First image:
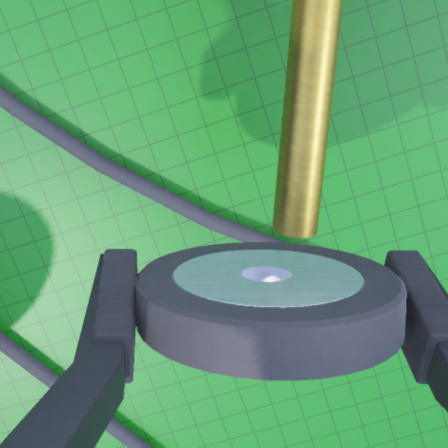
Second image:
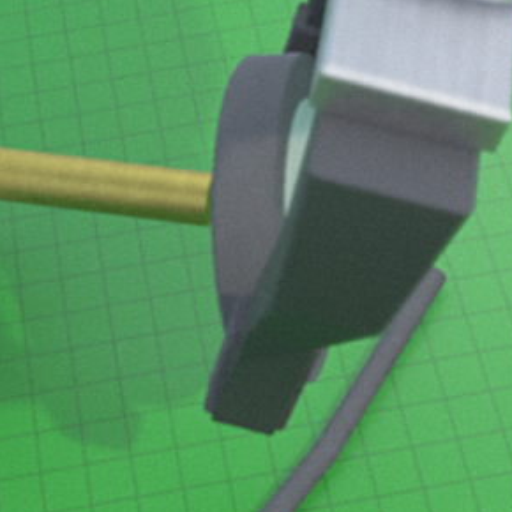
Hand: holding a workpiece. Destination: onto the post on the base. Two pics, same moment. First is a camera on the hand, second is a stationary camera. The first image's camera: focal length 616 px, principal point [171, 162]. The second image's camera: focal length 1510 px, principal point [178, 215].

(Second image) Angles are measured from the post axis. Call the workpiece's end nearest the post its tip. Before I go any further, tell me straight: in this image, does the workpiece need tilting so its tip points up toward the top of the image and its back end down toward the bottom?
Yes
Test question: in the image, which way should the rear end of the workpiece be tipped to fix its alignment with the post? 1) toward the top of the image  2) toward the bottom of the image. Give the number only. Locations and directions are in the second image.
2
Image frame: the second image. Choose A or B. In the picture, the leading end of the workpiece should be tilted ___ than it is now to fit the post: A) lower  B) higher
B
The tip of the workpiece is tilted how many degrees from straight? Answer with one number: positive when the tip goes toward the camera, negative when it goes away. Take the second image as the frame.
-4.9°
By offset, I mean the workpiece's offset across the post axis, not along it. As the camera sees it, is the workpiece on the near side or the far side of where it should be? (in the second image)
the near side
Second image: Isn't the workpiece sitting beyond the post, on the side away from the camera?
No
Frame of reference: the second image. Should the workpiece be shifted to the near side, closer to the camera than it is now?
No
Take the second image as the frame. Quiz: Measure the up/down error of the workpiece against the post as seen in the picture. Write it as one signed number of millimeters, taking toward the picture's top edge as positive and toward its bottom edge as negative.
-2.2 mm
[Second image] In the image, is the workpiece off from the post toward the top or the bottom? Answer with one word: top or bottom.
bottom
